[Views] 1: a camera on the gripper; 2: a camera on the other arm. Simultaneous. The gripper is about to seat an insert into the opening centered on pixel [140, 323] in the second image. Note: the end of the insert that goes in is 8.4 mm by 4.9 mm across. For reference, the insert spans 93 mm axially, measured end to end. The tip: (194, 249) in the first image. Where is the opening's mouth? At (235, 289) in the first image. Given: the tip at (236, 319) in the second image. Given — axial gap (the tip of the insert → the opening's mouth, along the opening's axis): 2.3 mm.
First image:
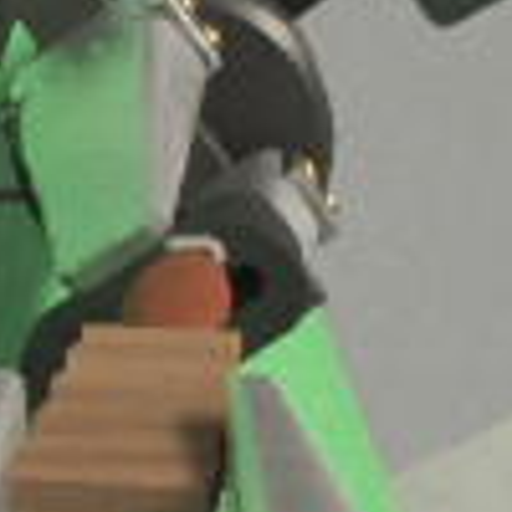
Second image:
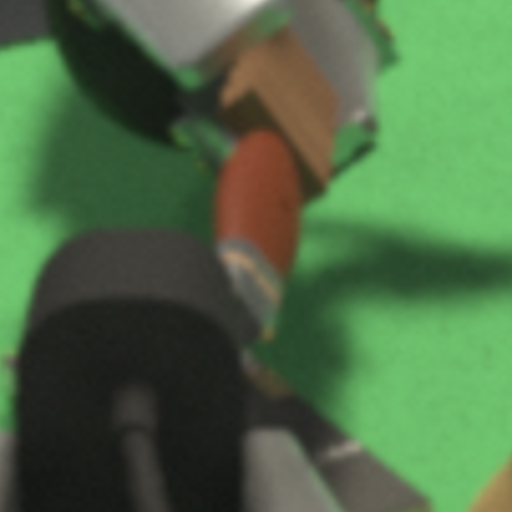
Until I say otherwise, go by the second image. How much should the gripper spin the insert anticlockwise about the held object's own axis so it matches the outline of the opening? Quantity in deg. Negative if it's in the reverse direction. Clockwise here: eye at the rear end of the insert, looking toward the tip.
37.1

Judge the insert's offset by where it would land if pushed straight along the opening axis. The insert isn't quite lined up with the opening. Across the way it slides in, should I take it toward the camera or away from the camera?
toward

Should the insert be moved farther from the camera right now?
No

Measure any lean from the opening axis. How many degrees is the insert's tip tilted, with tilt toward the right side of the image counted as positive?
-7.3°

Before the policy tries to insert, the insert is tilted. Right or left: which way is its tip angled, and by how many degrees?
Left, 7.3 degrees

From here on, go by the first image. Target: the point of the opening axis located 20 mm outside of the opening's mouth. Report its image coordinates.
(238, 343)

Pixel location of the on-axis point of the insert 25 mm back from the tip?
(179, 294)

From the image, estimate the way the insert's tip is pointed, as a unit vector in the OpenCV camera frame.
[0.07, -0.25, 0.97]

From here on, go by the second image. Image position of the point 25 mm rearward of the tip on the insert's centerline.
(257, 224)

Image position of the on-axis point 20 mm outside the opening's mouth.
(145, 243)

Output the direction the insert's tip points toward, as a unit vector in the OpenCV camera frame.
[-0.13, 0.42, -0.90]

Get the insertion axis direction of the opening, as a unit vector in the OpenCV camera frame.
[0.00, 0.42, -0.91]

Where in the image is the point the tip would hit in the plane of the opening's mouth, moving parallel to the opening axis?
(237, 330)

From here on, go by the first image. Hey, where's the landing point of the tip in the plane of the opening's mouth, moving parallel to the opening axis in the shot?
(194, 244)

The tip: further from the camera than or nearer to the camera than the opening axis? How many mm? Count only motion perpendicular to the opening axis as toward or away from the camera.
Nearer, 7.1 mm
